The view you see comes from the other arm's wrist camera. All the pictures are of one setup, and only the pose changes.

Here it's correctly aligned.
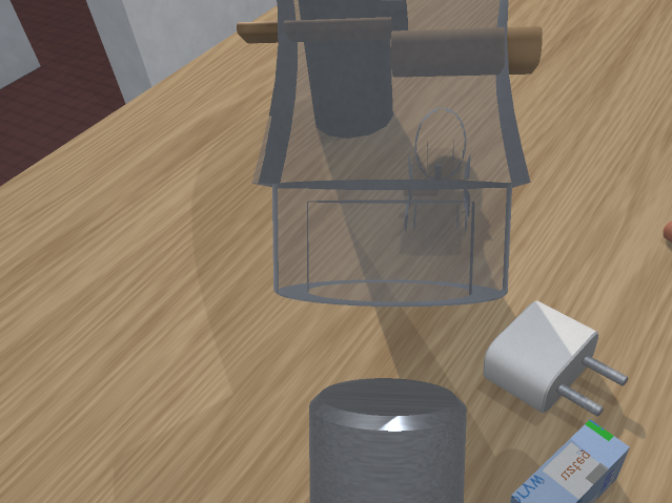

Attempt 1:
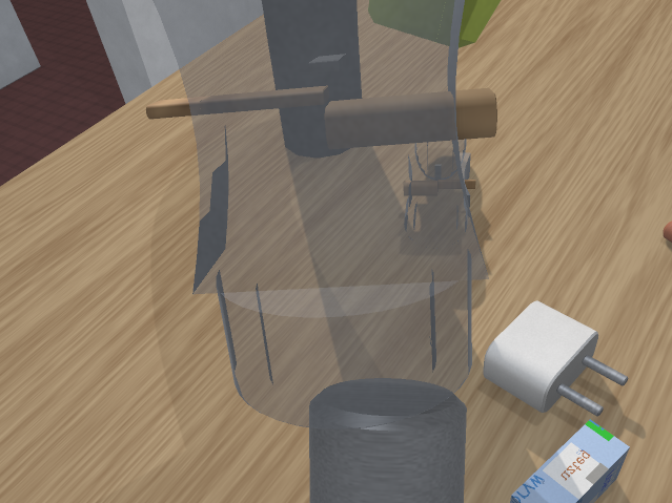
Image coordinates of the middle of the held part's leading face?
(352, 361)

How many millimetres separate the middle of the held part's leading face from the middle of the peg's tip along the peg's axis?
5.7 mm

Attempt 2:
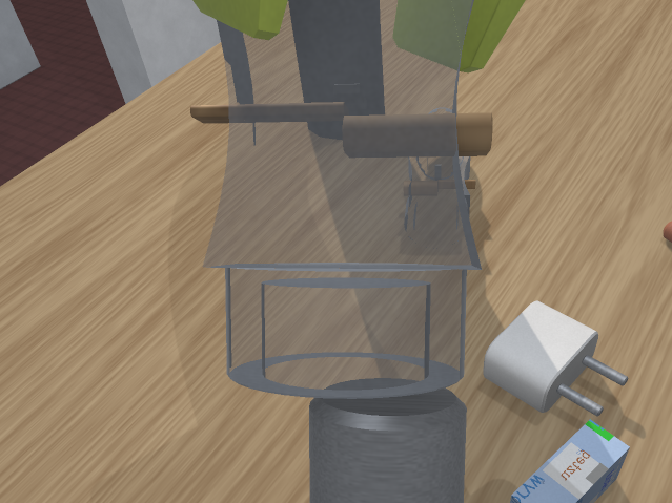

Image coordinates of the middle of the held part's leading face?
(345, 371)

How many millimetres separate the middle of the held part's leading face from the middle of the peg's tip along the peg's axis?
4.2 mm

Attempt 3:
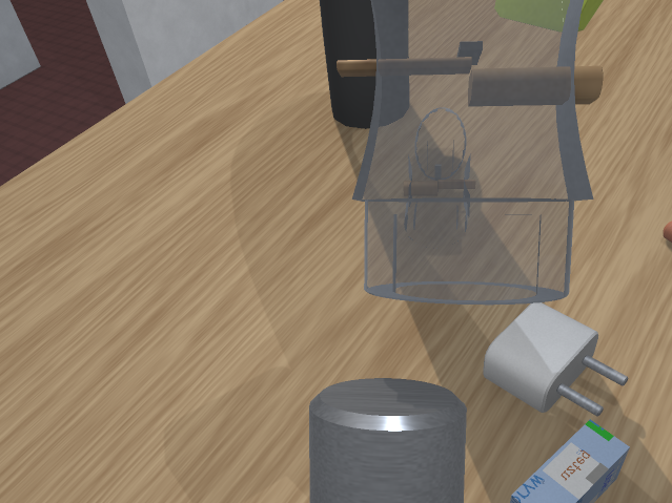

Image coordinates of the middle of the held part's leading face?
(463, 291)

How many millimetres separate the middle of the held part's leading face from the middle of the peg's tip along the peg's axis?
13.2 mm

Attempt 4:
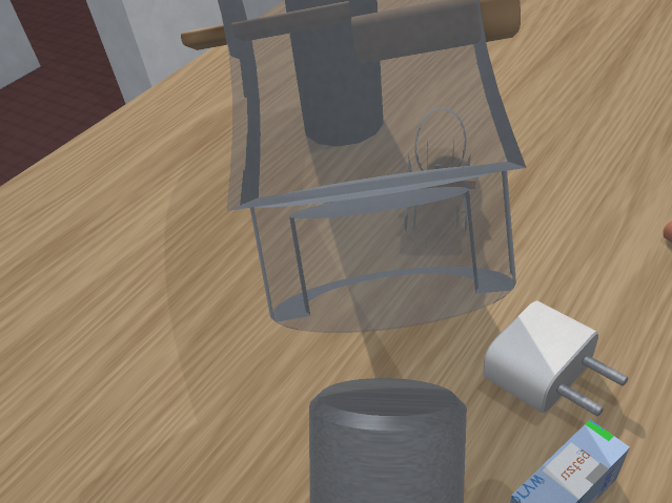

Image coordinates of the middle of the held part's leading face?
(390, 294)

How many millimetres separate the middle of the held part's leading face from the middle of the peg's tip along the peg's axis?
14.9 mm

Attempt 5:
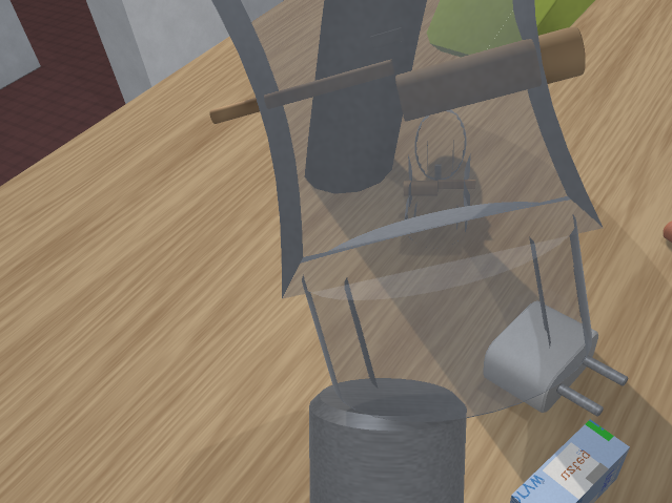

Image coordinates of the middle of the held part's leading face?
(456, 352)

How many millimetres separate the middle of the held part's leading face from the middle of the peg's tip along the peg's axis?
8.3 mm

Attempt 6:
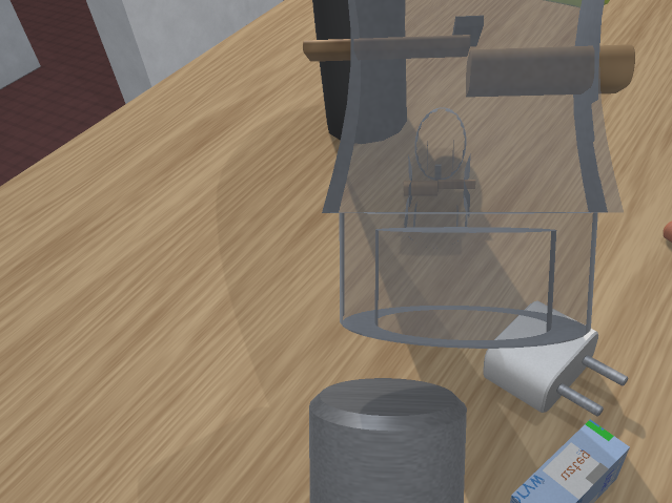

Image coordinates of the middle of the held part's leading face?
(461, 323)

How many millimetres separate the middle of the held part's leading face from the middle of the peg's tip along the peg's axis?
11.3 mm

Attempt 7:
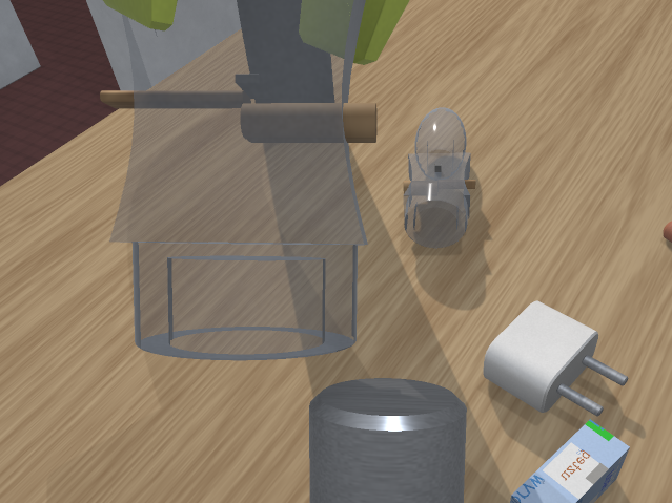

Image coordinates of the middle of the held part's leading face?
(248, 340)

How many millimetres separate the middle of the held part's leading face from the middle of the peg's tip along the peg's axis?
6.9 mm
